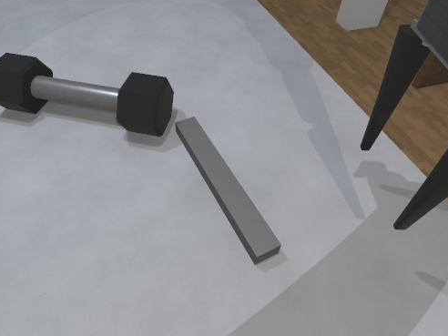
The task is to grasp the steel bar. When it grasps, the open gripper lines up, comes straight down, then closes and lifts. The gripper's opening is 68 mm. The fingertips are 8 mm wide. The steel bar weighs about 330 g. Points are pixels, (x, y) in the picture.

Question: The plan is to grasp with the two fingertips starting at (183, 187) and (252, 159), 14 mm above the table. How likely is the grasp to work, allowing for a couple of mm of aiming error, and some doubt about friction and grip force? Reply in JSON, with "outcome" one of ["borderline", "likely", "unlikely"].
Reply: {"outcome": "borderline"}
